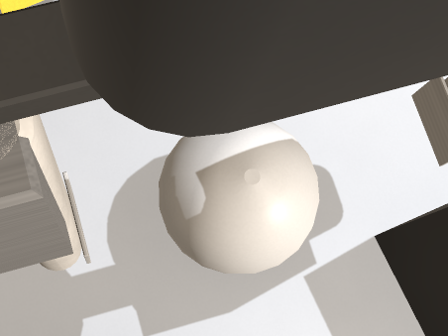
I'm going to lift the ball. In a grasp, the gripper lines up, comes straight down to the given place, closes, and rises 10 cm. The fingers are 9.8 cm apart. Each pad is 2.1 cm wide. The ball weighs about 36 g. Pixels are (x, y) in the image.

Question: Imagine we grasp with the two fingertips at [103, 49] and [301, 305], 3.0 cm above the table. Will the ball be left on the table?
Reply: No
